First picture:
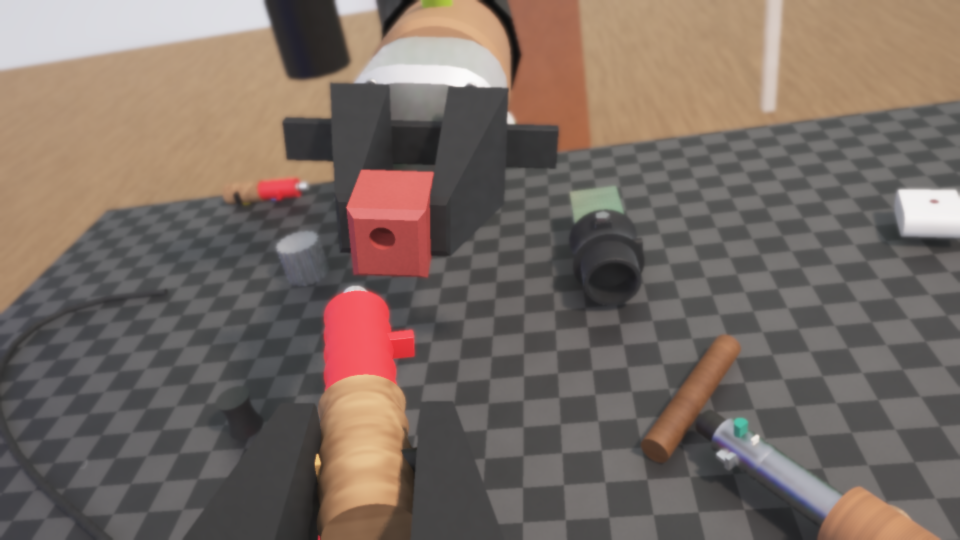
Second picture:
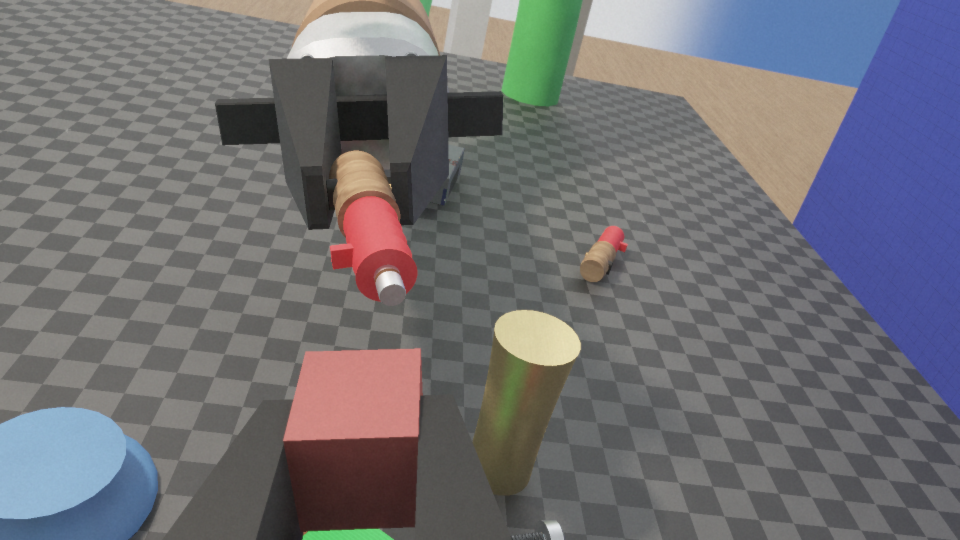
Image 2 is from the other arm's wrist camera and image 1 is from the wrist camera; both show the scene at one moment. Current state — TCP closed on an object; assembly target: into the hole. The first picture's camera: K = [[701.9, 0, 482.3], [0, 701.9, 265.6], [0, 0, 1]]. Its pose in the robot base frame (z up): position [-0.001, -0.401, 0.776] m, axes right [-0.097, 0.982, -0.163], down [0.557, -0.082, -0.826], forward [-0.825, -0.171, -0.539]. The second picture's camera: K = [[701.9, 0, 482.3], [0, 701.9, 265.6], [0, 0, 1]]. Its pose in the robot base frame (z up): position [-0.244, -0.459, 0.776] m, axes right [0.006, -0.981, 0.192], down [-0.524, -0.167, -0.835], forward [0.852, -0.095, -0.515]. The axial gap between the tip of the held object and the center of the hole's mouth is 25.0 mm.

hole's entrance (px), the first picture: (382, 238)
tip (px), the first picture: (355, 295)
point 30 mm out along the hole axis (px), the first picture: (361, 312)
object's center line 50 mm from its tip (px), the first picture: (366, 474)
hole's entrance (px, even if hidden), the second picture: (374, 376)
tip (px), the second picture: (392, 295)
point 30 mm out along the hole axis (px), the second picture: (384, 284)
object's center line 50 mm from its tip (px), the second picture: (361, 192)
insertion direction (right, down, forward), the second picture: [0.06, 0.52, -0.85]
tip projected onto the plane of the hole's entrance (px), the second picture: (385, 373)
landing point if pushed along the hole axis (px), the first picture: (373, 236)
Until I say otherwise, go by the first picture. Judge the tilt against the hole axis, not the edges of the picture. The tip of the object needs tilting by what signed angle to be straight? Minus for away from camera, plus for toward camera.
+5°
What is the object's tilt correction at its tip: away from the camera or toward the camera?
The tip needs 5° toward the camera.
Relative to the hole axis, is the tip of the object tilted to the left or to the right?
left
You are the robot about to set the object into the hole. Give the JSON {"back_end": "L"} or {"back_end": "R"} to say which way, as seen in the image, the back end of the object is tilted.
{"back_end": "R"}
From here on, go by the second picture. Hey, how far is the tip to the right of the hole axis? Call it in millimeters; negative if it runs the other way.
2.0
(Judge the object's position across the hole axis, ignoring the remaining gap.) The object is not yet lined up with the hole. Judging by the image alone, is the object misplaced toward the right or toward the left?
Toward the right
